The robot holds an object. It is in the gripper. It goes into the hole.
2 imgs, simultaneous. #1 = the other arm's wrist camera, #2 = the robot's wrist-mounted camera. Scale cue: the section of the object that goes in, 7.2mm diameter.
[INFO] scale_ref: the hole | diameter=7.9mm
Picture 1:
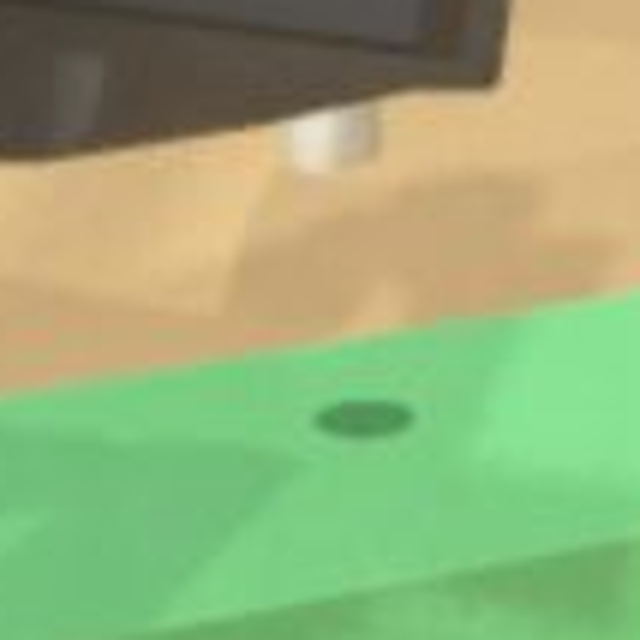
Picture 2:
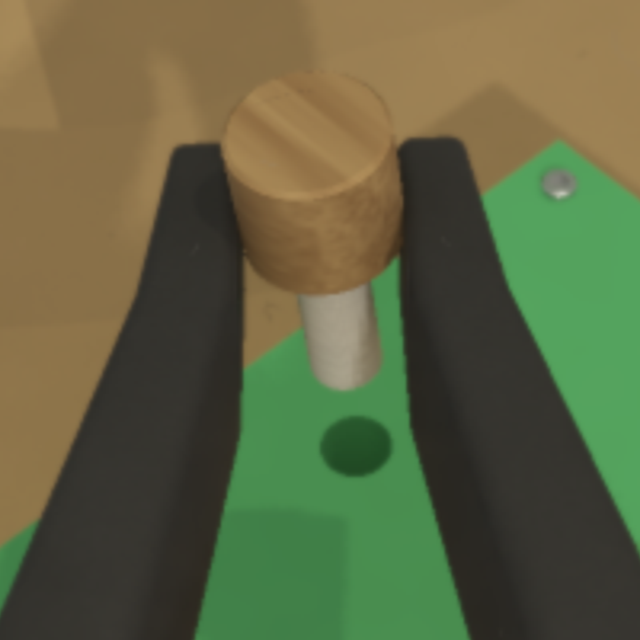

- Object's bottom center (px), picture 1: (335, 155)
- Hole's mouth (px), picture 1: (364, 418)
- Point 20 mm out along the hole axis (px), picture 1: (362, 178)
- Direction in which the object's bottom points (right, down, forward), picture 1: [0.03, 0.97, 0.23]
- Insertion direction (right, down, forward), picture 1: [-0.02, 0.97, 0.24]
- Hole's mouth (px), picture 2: (356, 446)
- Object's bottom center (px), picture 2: (346, 359)
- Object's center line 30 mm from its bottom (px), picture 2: (311, 159)
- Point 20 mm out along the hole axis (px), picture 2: (346, 334)
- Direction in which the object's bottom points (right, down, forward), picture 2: [0.11, 0.69, 0.71]
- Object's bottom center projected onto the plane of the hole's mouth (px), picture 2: (357, 493)
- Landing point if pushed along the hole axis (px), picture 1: (338, 448)
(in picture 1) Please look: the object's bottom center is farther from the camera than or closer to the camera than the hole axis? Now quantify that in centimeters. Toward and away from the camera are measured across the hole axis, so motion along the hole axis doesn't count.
Closer, 0.6 cm
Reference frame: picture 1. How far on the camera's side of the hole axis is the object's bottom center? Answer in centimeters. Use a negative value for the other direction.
+0.6
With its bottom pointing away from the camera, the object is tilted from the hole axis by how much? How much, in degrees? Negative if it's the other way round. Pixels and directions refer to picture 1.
-1
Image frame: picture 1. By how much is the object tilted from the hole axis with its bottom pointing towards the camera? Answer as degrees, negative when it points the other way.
+1
